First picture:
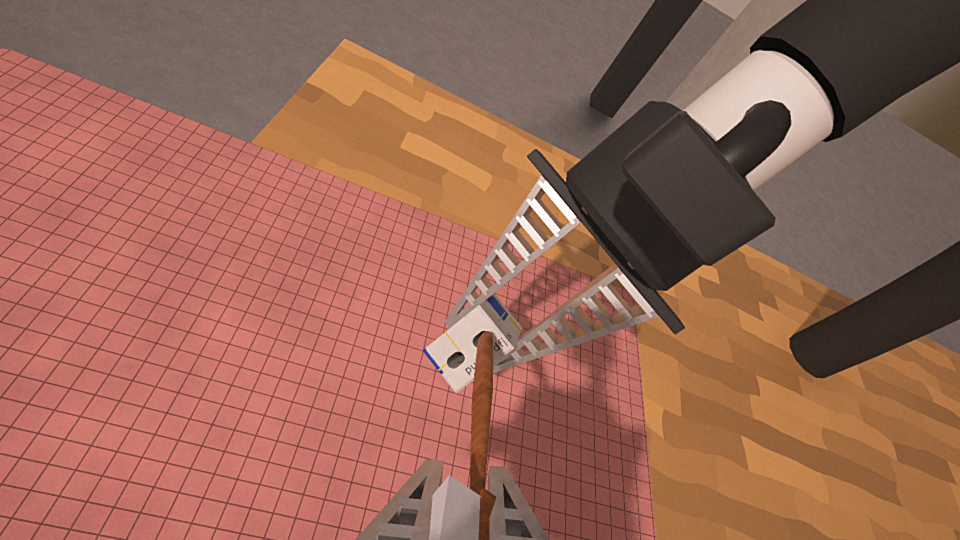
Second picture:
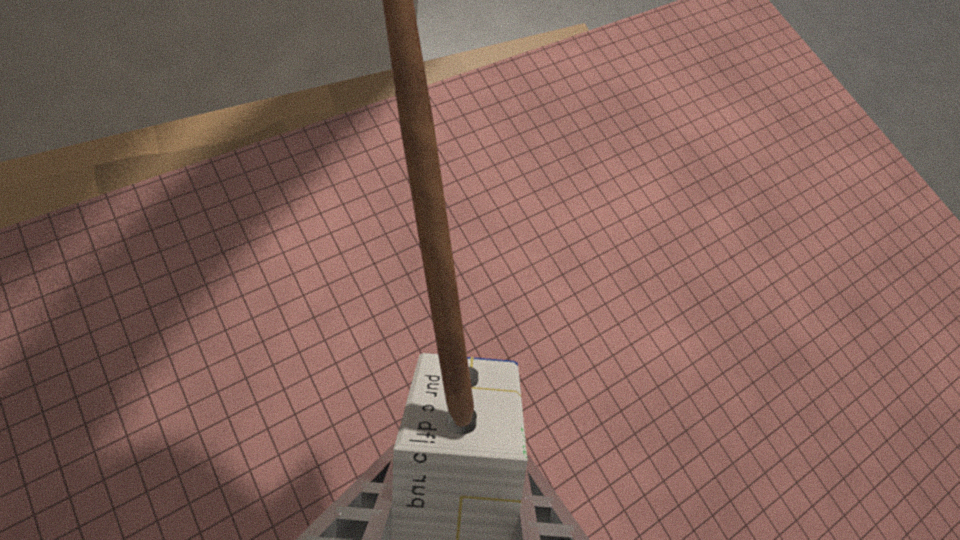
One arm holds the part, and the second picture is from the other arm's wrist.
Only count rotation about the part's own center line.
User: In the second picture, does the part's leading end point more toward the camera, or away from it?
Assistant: Away

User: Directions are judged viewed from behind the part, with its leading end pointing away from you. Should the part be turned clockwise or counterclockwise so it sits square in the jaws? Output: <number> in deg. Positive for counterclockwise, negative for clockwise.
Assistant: 31

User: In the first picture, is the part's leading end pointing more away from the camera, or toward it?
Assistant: Away
